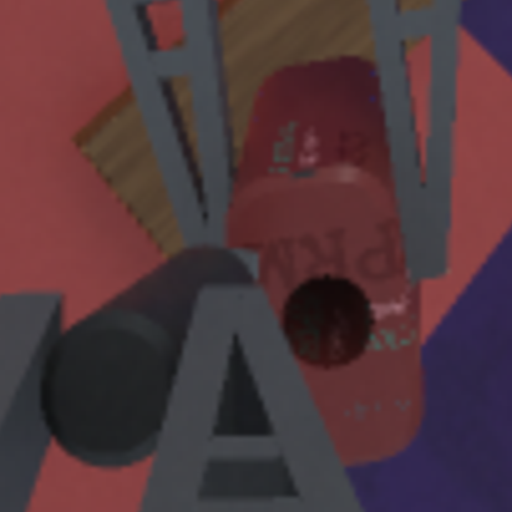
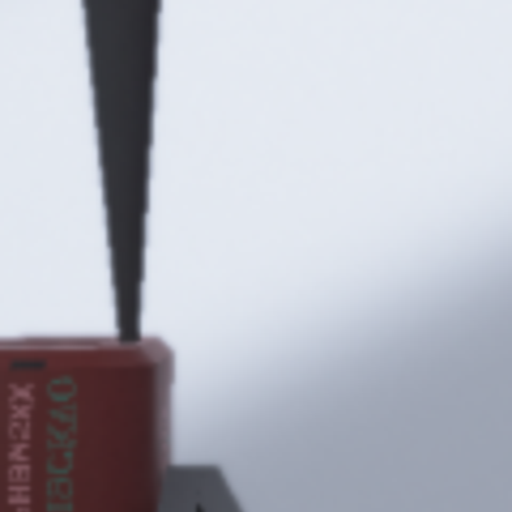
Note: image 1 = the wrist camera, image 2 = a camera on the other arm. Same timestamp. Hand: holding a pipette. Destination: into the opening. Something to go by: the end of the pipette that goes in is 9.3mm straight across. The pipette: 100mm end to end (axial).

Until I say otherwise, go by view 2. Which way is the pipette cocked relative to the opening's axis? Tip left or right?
right
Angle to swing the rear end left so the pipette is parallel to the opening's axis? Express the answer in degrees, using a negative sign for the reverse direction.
-2.1
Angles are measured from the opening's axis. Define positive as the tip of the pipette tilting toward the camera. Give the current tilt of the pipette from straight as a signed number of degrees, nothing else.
-14.2
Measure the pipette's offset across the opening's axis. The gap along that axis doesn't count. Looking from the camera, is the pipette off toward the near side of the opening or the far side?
Near side
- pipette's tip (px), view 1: (249, 258)
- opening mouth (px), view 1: (327, 321)
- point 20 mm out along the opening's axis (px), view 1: (320, 396)
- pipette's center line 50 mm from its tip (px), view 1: (197, 308)
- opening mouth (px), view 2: (51, 341)
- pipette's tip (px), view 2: (128, 339)
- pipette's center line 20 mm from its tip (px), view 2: (123, 95)
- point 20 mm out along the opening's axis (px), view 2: (56, 106)
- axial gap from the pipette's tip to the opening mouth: 0.4 mm
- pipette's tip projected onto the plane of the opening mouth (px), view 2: (128, 344)
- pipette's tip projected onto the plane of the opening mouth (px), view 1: (249, 257)
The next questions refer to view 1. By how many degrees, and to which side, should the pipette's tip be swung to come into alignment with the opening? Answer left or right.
3.5 degrees, left
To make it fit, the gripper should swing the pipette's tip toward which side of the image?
Left
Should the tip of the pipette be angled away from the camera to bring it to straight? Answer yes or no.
no
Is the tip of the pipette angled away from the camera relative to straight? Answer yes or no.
yes
